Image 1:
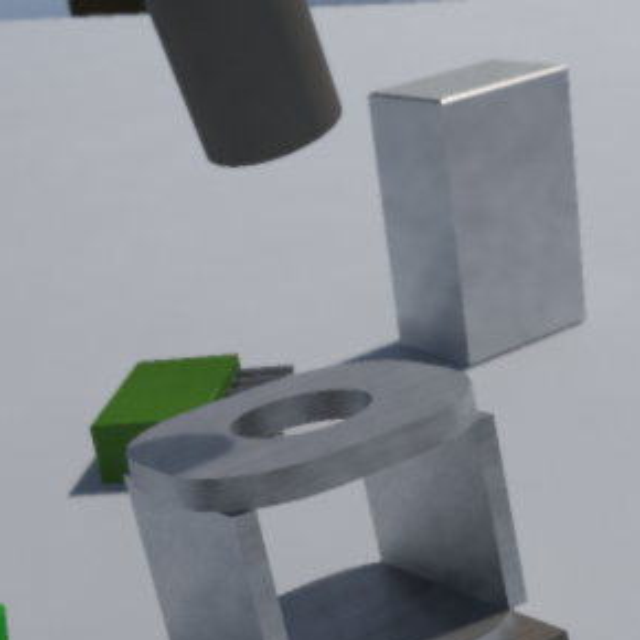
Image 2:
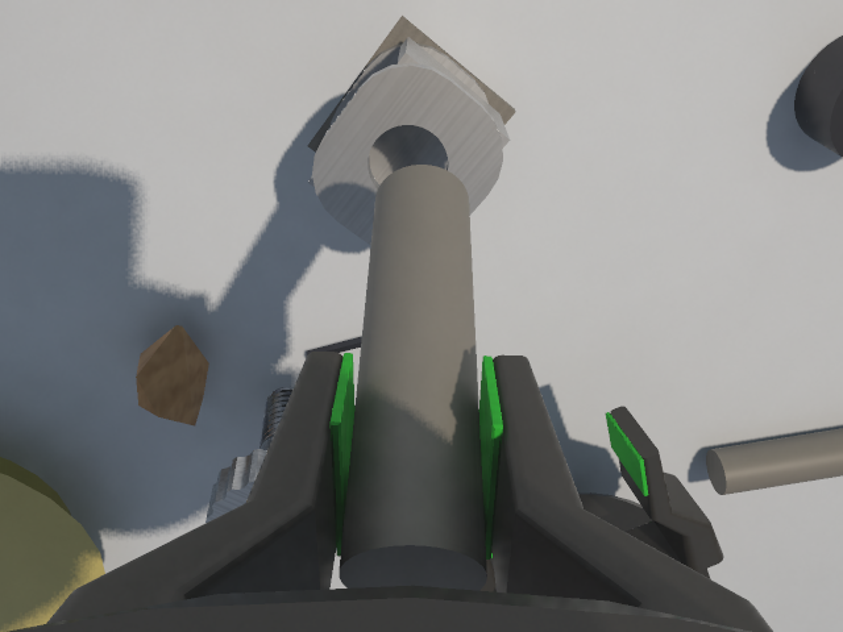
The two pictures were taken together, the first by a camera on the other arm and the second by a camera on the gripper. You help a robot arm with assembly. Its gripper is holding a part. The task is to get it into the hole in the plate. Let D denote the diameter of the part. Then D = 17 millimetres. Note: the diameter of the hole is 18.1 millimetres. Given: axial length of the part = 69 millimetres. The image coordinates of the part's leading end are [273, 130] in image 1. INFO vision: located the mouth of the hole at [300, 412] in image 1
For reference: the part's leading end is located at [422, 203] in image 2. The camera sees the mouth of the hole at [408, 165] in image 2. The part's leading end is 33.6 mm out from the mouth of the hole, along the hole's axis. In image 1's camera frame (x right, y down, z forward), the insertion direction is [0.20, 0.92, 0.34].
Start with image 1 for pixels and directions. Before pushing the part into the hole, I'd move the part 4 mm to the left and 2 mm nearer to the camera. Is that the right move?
Not yet. Swing the part's back end 8° to the right and 17° further from the camera, pivoting on its tip. Then make that move, and guide it straight in.
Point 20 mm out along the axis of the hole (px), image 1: [264, 254]
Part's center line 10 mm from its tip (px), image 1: [244, 50]
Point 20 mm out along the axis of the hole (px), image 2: [405, 195]
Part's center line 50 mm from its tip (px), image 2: [416, 439]
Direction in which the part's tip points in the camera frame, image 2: [0.02, -0.73, 0.68]
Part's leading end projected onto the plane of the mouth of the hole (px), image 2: [422, 151]
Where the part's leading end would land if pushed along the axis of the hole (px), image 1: [333, 402]
